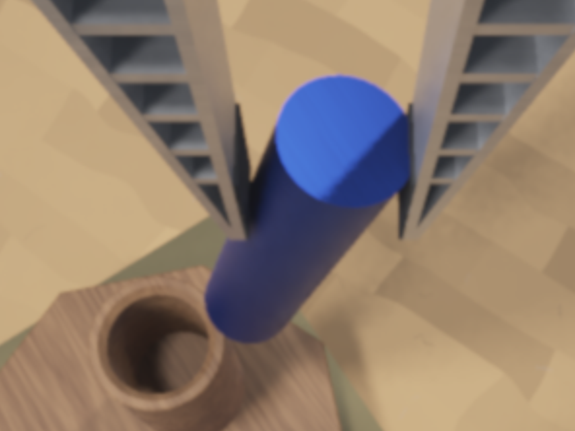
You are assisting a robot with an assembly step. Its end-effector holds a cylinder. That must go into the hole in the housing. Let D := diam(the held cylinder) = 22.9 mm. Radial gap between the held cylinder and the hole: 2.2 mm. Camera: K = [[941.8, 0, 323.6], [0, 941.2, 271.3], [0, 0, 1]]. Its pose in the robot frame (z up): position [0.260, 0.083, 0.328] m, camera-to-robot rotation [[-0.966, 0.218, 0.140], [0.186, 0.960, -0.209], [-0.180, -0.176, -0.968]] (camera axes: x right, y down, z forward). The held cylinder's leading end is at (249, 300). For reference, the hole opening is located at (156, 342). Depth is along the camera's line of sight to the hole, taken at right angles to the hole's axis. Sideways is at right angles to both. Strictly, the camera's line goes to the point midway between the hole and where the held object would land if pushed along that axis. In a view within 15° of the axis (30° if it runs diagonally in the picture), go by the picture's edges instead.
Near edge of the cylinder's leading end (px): (268, 340)
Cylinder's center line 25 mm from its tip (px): (266, 271)
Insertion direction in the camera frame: [0.00, 0.30, 0.95]
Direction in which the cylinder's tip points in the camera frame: [-0.23, 0.29, 0.93]
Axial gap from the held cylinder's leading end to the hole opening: 12 mm
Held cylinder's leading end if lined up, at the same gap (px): (148, 331)
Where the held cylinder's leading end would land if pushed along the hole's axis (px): (252, 312)

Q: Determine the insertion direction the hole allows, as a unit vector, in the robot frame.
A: [0.20, 0.09, -0.98]

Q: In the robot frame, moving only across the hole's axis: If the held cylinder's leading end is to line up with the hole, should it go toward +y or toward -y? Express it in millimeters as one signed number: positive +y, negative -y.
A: 3

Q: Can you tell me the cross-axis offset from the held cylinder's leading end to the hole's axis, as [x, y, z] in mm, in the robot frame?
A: [25.7, 3.3, 5.5]

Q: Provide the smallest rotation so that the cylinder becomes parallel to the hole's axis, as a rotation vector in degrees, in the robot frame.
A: [2, 13, 2]

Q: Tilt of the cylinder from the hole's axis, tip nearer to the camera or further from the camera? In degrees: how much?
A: 6 degrees further

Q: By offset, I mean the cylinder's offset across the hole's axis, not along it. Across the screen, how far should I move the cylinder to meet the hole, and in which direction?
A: 26 mm to the left

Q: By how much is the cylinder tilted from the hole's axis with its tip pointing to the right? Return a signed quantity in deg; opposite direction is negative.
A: -12

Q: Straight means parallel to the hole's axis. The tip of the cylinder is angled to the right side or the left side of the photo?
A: It is angled to the left side.
